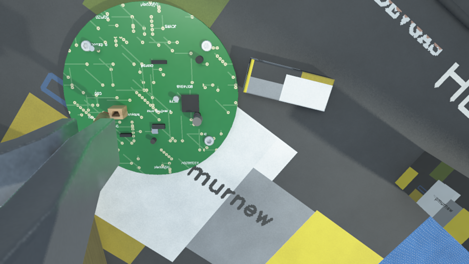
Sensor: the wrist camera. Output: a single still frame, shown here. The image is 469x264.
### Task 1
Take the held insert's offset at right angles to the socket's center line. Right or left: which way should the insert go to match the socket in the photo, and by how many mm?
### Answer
Right, 3.5 mm
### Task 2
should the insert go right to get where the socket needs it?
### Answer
yes
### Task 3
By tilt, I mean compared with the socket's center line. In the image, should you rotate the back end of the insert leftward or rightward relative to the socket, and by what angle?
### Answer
Leftward, 14°
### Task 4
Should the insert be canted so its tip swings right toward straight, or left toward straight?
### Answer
Right
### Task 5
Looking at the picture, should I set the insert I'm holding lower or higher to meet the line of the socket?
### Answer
lower
